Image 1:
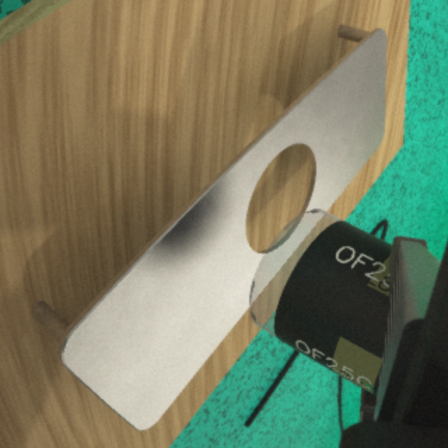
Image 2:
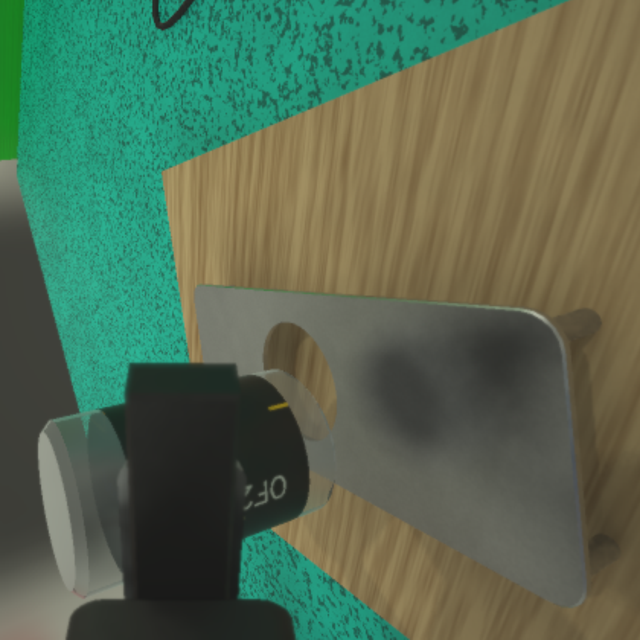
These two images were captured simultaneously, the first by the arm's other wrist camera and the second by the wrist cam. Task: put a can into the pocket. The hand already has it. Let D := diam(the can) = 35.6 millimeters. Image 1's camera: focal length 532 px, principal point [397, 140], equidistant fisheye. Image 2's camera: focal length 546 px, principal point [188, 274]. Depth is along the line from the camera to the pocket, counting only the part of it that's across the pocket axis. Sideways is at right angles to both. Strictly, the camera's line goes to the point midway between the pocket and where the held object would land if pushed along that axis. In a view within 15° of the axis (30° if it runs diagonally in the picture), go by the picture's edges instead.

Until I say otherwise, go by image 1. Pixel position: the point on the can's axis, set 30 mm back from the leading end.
[384, 319]

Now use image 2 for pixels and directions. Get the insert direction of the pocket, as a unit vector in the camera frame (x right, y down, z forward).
[0.90, -0.17, 0.41]

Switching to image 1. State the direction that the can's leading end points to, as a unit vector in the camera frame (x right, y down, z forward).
[-0.87, -0.38, 0.30]

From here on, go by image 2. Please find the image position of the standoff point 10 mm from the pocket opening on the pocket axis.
[269, 389]

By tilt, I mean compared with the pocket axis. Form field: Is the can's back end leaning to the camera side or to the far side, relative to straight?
The back end leans 2° to the camera side.

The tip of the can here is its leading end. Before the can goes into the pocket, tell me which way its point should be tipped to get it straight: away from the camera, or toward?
Toward

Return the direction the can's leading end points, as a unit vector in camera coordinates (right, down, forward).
[0.90, -0.11, 0.43]

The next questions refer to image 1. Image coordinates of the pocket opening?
[283, 199]

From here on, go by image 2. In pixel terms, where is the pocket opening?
[296, 380]

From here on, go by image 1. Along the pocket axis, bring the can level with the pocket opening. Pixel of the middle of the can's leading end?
[234, 237]

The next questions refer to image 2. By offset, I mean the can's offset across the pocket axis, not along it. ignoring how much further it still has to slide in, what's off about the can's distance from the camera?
it's too close

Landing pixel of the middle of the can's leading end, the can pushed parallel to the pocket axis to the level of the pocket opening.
[348, 417]

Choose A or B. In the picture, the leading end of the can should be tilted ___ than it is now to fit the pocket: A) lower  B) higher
B

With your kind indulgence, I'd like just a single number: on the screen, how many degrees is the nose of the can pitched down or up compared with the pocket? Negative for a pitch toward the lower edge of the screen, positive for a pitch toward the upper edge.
-2°

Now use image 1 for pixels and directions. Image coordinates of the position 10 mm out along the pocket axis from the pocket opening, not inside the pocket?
[309, 211]

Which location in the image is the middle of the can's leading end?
[286, 265]

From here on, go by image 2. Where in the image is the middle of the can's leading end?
[294, 436]

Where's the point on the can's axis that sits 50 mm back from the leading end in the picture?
[107, 492]

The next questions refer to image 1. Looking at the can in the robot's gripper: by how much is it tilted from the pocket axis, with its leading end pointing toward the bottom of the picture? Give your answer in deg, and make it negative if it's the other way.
-3

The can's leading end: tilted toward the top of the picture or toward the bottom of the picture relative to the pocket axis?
Up
